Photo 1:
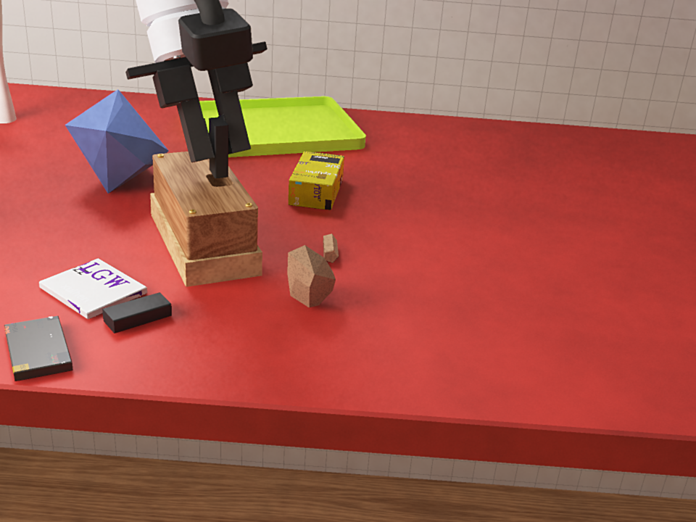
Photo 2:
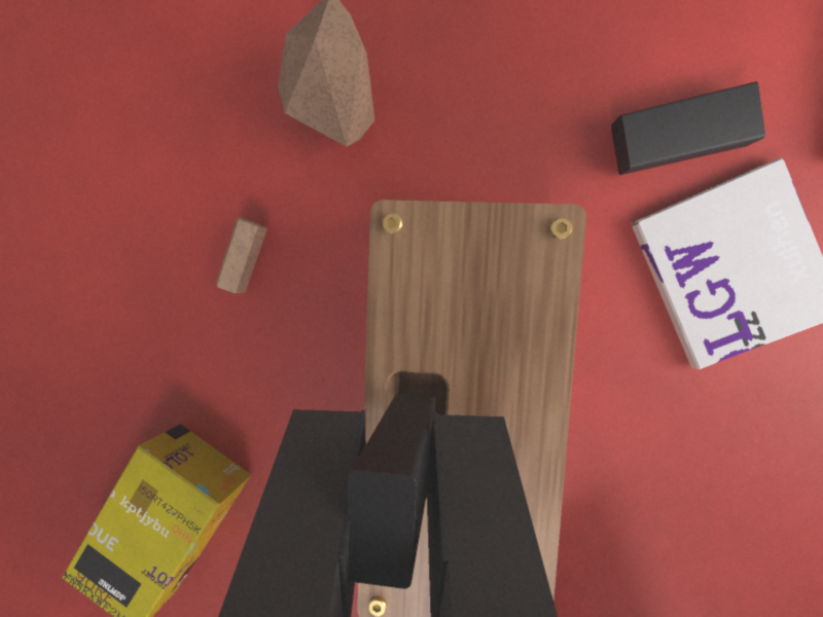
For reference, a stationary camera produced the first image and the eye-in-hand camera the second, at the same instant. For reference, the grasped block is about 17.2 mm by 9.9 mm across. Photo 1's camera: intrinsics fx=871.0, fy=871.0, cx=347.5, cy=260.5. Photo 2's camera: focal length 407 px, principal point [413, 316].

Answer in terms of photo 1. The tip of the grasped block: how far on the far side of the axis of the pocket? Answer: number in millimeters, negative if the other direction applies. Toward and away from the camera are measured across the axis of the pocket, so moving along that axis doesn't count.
1
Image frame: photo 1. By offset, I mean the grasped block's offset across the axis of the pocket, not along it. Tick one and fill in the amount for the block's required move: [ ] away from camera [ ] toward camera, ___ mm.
Toward camera, 1 mm
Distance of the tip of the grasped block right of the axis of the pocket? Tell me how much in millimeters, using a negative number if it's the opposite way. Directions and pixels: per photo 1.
0
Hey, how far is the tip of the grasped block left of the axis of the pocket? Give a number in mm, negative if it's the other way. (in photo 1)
0
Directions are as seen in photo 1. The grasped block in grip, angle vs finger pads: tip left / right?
left
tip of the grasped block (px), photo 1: [218, 173]
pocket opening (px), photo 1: [219, 179]
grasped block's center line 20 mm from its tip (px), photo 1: [218, 147]
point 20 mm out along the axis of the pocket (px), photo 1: [219, 153]
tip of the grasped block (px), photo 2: [413, 429]
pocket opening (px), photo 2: [415, 416]
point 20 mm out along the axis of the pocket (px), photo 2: [403, 450]
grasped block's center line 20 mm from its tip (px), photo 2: [400, 468]
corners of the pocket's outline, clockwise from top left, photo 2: [387, 371], [447, 375], [442, 462], [384, 456]
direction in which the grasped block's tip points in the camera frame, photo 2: [0.12, -0.09, 0.99]
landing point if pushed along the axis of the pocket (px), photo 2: [415, 422]
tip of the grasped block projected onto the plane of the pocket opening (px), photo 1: [218, 178]
